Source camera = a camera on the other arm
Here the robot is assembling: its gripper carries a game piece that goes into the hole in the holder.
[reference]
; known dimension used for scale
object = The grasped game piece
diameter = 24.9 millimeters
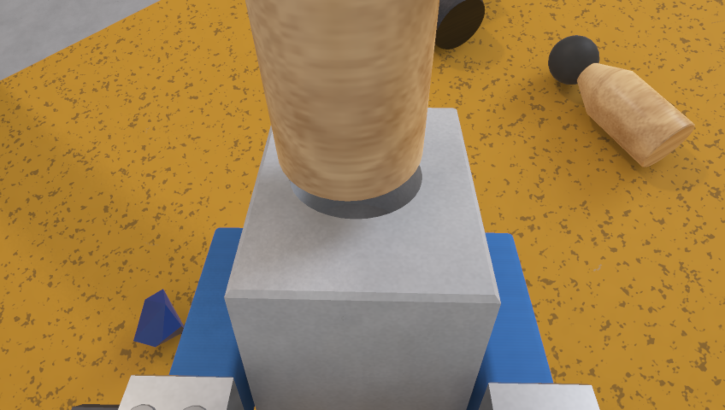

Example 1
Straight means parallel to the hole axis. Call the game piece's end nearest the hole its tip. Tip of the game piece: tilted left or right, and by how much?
Right by 2°

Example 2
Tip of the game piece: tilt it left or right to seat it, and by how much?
Left by 2°

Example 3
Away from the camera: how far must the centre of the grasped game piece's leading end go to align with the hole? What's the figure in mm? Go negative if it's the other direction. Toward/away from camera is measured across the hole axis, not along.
4.4

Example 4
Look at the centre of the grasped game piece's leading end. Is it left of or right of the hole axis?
Left

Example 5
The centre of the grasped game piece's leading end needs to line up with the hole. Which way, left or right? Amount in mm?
1.0 mm right

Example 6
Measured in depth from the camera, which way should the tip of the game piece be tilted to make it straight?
Toward the camera

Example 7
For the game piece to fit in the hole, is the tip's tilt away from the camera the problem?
Yes
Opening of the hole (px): (355, 173)
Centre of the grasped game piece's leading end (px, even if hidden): (350, 147)
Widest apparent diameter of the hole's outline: 133 px
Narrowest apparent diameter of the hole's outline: 83 px
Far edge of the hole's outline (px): (355, 135)
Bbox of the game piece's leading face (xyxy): [280, 102, 419, 200]
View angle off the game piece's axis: 46 degrees
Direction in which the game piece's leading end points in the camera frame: [0.02, 0.63, 0.77]
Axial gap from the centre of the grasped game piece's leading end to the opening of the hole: 9.2 mm
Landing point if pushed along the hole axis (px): (350, 188)
